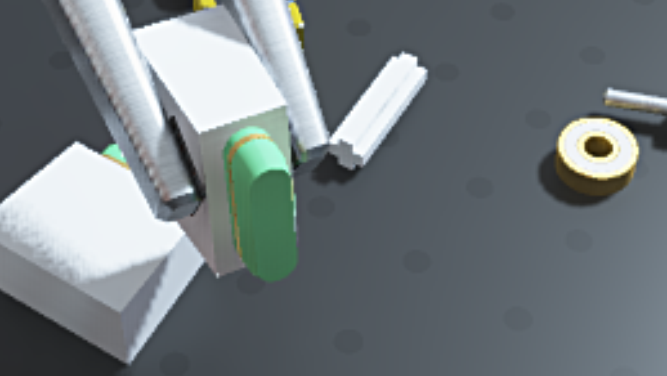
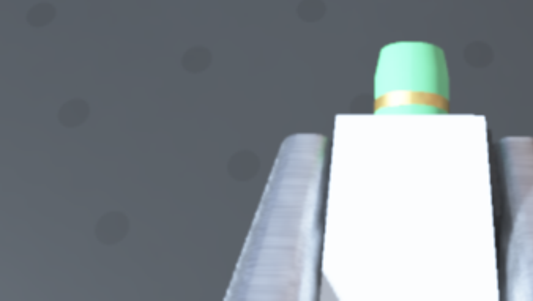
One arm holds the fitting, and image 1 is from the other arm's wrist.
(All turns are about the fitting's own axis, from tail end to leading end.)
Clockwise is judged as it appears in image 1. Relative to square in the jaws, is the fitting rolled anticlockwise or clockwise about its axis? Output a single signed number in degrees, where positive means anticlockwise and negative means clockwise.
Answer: -1
